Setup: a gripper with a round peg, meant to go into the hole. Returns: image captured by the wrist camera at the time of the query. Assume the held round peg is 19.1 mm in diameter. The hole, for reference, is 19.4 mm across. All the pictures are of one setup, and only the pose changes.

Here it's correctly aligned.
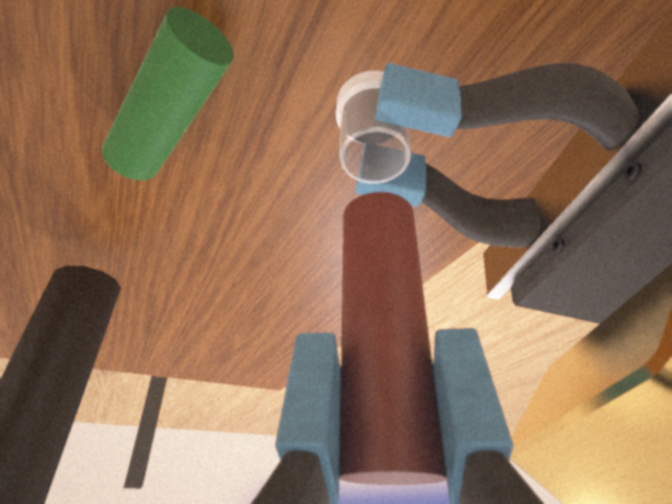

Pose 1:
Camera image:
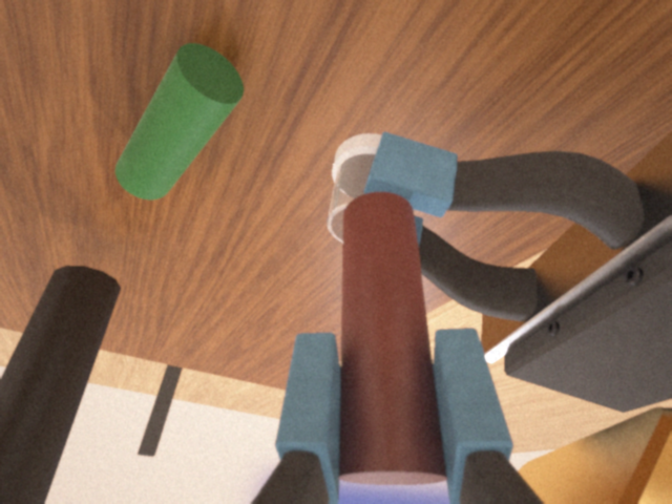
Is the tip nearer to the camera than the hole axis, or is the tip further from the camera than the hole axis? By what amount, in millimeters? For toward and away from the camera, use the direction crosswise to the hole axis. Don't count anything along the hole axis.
nearer, 10.3 mm
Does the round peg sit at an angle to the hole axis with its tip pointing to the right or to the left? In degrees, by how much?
left, 7°
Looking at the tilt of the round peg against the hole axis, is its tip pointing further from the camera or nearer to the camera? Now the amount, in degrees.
further, 1°
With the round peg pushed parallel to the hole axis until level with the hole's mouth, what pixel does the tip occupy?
(379, 206)
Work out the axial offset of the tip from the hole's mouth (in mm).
3.6 mm

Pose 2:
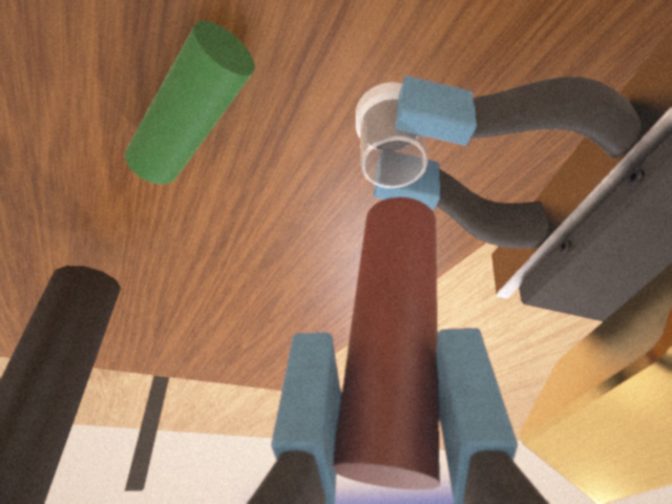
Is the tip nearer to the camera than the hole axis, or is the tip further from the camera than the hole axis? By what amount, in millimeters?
nearer, 4.7 mm
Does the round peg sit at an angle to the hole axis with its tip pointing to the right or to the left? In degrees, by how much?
right, 7°
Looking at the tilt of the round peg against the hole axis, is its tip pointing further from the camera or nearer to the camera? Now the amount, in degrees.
further, 4°
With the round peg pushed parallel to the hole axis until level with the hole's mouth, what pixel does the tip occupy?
(393, 153)
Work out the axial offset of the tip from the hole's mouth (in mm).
29.0 mm

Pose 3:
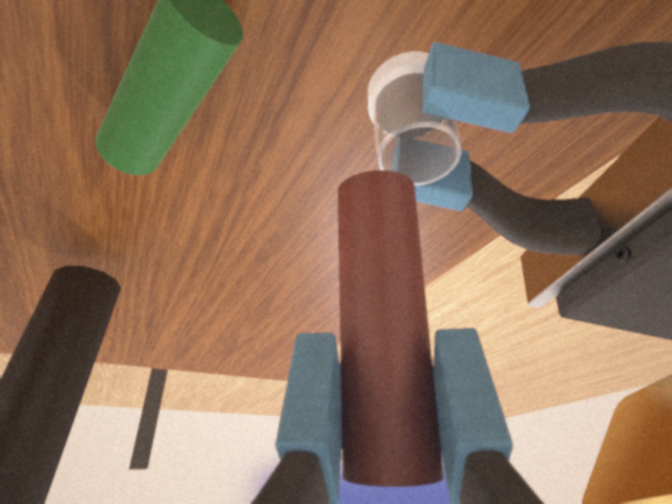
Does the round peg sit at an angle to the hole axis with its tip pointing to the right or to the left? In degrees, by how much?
right, 1°
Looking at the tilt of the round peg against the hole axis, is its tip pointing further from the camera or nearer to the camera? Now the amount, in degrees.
nearer, 13°
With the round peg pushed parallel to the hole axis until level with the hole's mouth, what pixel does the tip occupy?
(374, 160)
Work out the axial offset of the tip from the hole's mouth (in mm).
10.8 mm

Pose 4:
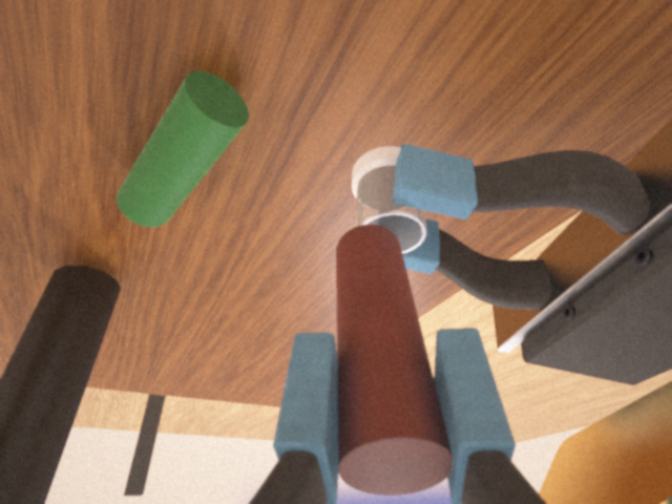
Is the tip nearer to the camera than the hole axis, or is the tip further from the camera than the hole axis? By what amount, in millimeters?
nearer, 4.4 mm
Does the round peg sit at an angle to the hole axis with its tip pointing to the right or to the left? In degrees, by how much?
left, 4°
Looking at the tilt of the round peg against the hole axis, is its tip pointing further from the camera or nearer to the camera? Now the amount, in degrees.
further, 18°
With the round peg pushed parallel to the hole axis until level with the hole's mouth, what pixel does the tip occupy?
(367, 228)
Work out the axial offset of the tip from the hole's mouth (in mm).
9.1 mm

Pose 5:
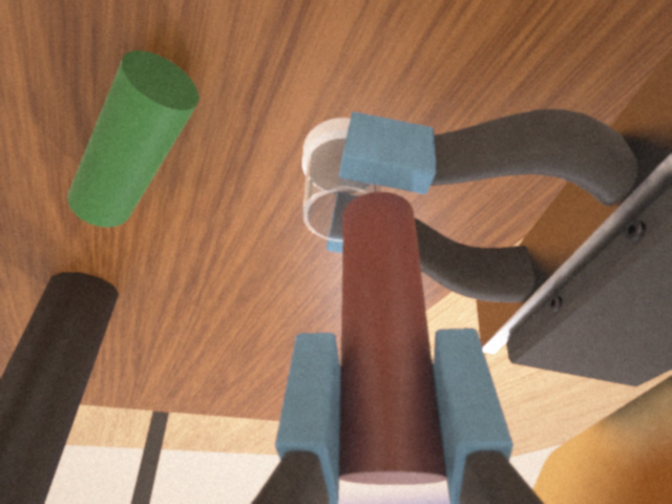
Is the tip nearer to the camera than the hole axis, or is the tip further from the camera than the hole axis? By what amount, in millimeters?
nearer, 0.2 mm
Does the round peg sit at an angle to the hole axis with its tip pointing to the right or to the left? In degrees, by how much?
right, 1°
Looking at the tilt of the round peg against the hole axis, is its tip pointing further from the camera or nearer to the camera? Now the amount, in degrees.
nearer, 2°
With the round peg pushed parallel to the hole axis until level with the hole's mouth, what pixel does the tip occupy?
(378, 215)
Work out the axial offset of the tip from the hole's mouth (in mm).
0.5 mm

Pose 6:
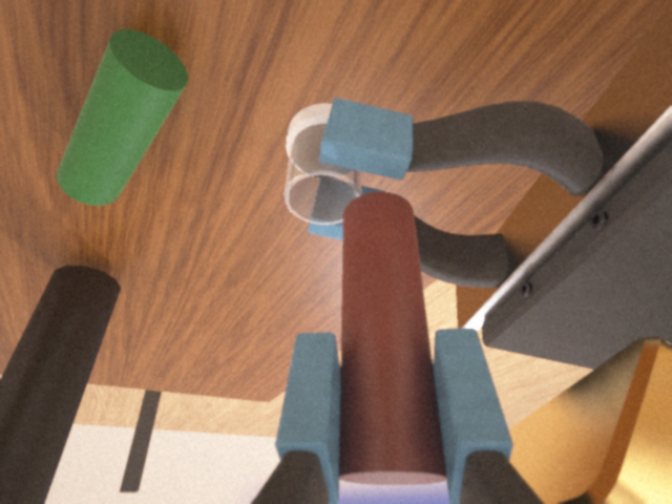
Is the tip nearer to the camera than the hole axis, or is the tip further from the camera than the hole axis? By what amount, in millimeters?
nearer, 0.5 mm
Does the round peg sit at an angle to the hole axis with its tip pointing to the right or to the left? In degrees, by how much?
0°
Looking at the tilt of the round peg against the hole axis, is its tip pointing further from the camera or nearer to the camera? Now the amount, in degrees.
0°
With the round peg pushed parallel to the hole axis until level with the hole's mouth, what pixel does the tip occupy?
(377, 199)
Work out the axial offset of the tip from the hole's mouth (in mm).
6.4 mm
